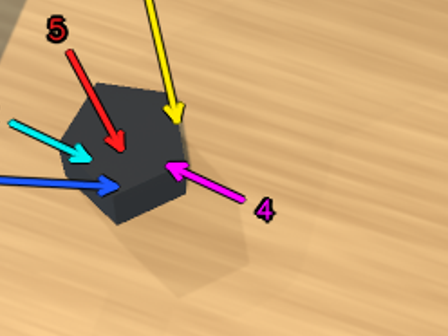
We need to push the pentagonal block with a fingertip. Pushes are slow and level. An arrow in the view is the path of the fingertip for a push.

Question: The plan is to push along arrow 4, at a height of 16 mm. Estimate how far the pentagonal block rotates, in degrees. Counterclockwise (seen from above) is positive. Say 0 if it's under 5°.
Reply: 0
